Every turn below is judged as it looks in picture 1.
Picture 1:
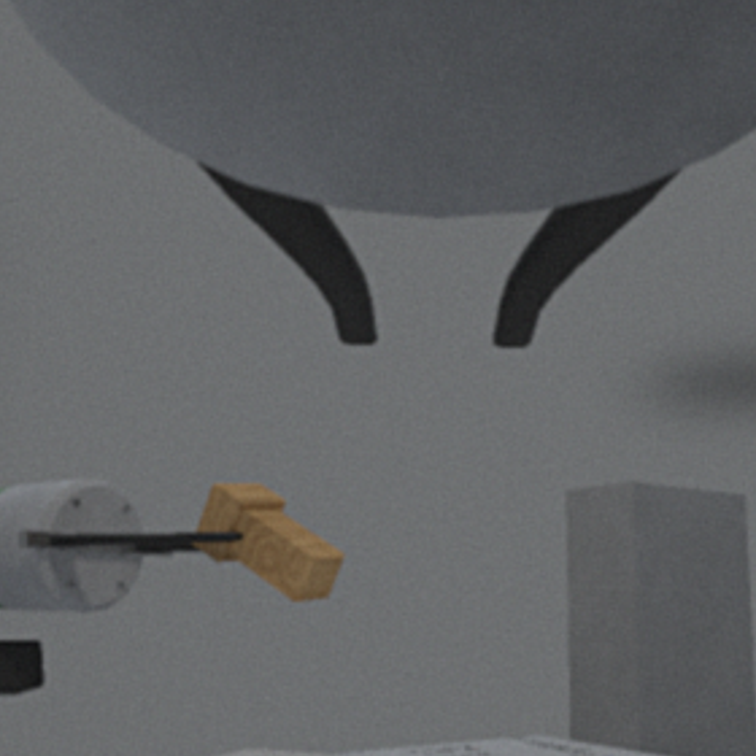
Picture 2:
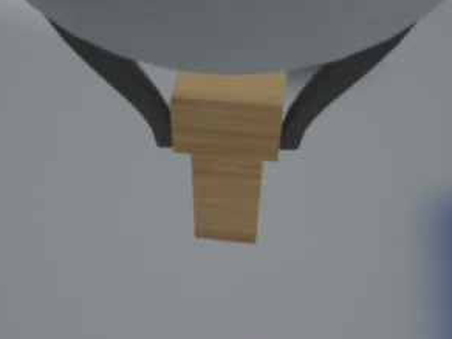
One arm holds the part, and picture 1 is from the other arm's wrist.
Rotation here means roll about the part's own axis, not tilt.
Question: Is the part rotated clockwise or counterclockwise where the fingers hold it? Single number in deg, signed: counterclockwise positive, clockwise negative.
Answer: 6

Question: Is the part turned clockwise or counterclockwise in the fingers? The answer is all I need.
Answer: counterclockwise
